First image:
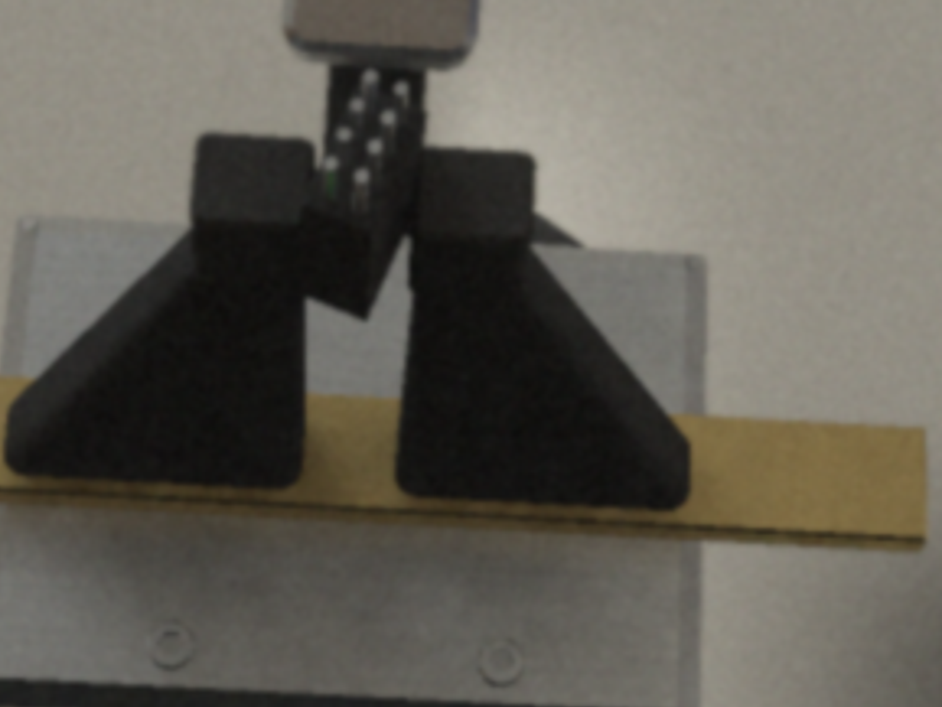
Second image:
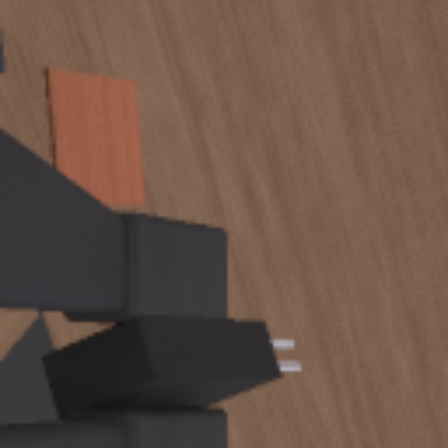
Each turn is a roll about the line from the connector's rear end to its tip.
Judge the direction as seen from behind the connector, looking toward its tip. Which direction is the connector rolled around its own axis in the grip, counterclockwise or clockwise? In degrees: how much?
19° counterclockwise

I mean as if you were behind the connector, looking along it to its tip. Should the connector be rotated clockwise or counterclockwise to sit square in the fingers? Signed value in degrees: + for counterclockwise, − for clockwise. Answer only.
-19

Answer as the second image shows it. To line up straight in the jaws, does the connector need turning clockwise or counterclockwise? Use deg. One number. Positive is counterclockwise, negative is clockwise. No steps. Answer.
-19

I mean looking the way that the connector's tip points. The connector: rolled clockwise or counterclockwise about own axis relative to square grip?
Counterclockwise
